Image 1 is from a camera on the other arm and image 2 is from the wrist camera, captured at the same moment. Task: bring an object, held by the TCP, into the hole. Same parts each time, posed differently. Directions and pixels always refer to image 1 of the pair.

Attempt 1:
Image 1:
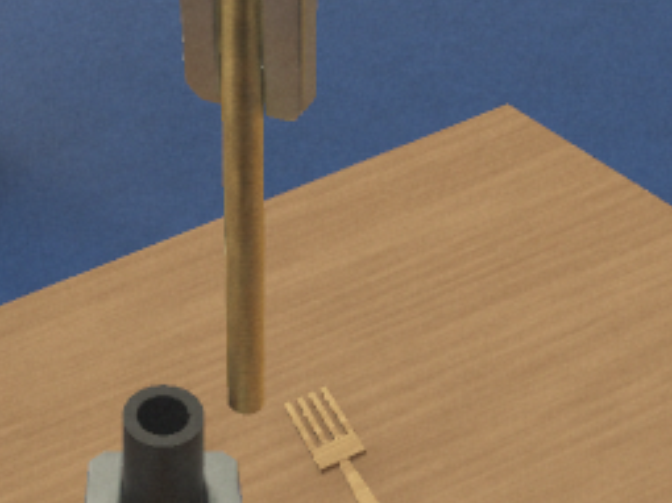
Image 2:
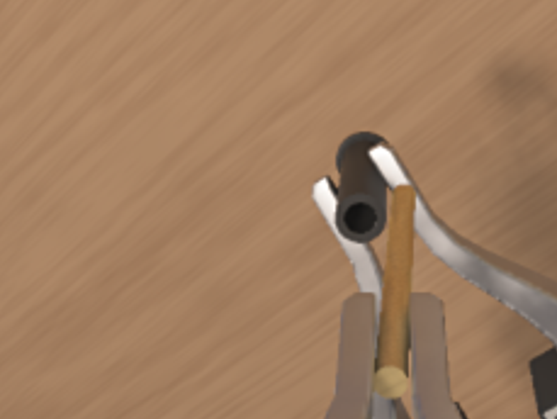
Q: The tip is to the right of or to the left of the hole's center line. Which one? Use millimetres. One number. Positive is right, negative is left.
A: 10.0
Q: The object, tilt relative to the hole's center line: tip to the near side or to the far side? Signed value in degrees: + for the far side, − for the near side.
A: -1
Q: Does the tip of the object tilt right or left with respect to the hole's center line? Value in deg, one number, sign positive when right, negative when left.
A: 2

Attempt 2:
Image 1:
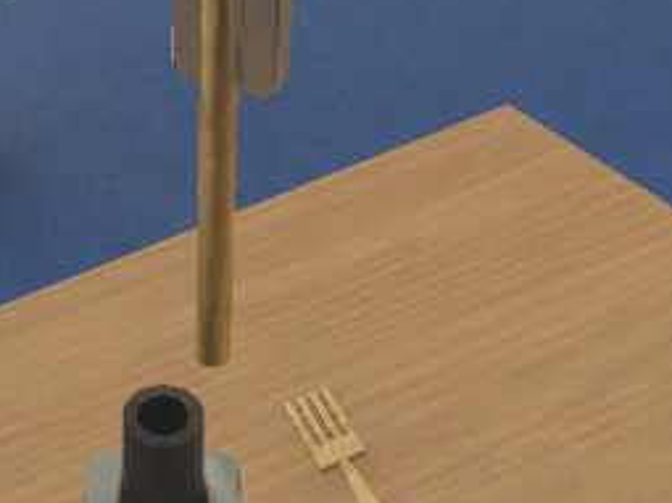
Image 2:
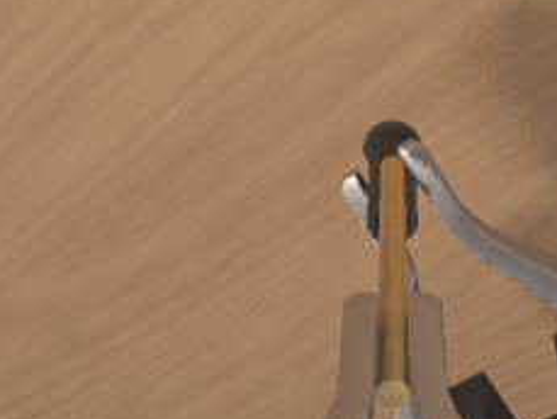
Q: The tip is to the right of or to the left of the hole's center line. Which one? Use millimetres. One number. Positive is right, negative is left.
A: 6.1
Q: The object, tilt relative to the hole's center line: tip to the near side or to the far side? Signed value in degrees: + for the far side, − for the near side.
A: 0
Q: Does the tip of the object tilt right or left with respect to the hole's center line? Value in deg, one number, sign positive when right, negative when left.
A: 0

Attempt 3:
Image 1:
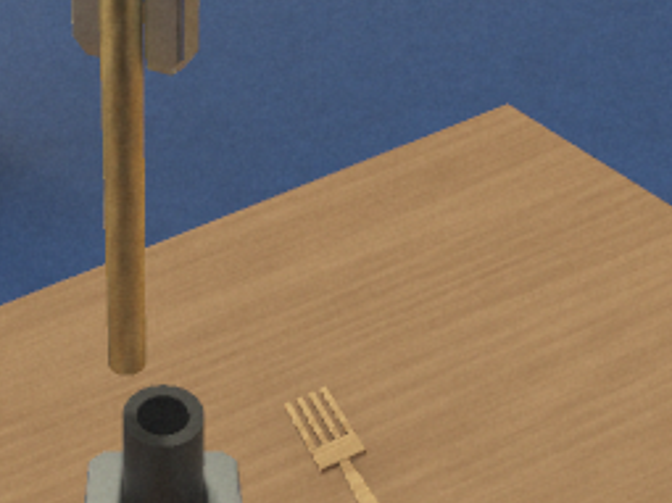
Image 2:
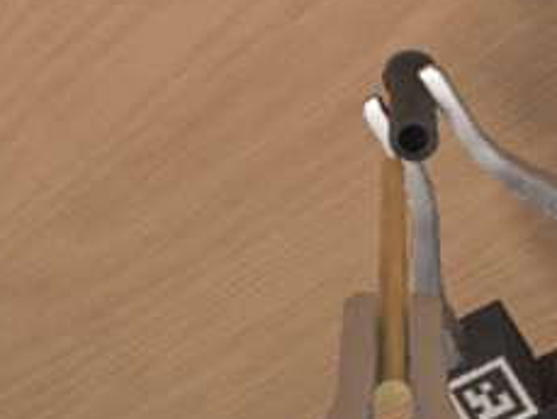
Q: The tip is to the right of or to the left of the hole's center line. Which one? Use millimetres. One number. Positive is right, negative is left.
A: -4.3
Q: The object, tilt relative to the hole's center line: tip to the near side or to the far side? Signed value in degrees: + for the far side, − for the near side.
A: 0
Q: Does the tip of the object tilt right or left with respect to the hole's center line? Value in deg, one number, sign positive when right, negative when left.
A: 0
